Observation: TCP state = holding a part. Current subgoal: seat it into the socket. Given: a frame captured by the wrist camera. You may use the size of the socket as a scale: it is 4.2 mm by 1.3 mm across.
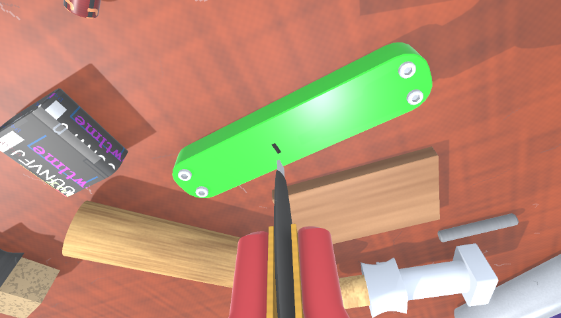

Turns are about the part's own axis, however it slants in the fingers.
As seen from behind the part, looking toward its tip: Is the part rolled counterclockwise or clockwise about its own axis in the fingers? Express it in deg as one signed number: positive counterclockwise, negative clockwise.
14
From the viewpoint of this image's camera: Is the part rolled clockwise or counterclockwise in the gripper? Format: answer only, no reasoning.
Counterclockwise
